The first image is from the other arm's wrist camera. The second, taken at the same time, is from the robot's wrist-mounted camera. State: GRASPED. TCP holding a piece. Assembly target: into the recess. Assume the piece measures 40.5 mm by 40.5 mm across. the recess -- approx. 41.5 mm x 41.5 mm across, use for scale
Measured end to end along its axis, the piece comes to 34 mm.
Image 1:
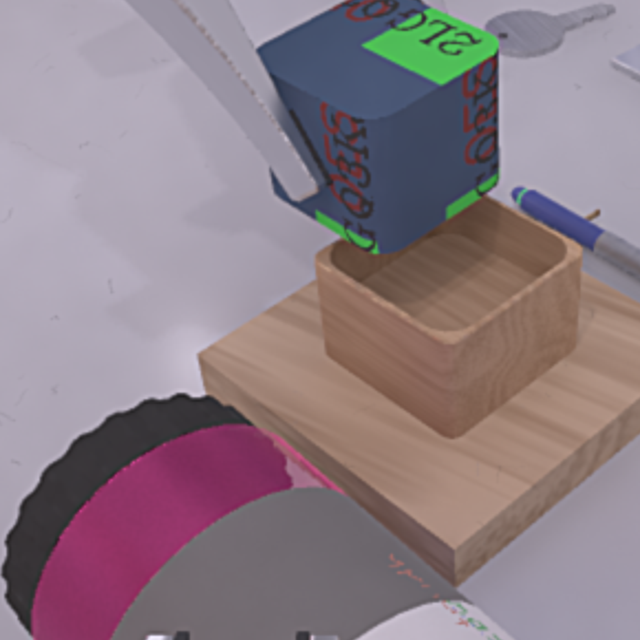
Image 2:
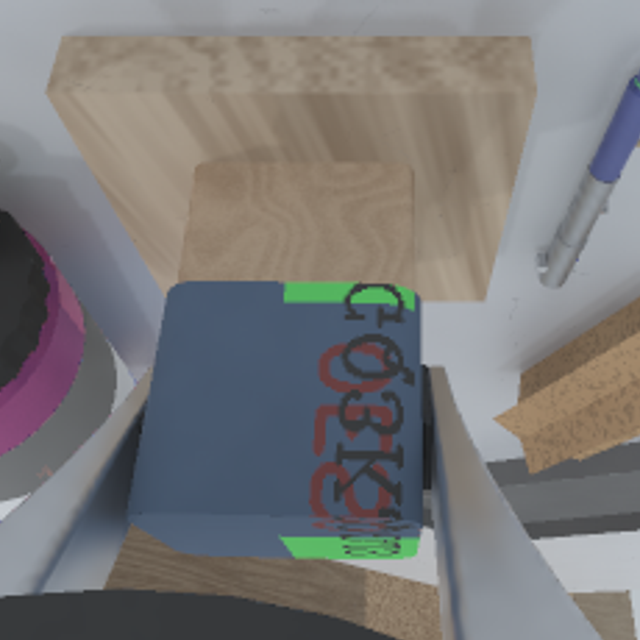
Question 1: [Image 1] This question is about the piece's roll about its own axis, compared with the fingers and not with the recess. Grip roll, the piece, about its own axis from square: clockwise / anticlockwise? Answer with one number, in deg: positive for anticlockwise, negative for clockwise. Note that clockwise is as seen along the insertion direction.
0
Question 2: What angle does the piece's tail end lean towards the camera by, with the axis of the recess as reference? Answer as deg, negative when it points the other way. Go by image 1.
+1
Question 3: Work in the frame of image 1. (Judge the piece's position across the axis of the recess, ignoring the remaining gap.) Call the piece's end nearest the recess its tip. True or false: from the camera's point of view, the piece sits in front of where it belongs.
False
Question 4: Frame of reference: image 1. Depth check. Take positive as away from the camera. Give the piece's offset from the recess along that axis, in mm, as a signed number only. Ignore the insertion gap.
+17.2
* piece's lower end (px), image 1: (385, 182)
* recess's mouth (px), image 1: (447, 252)
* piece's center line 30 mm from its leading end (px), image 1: (376, 65)
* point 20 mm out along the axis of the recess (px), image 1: (446, 177)
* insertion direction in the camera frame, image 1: [0.05, 0.71, 0.70]
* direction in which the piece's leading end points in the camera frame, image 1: [0.06, 0.70, 0.71]
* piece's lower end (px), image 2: (303, 333)
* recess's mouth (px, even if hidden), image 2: (305, 340)
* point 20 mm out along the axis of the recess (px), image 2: (299, 438)
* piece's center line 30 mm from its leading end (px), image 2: (288, 514)
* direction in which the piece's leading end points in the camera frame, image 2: [0.02, -0.86, 0.51]
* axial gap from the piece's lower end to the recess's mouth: 7.6 mm
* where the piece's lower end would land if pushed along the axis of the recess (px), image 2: (305, 294)
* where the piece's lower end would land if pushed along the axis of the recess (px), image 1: (387, 209)
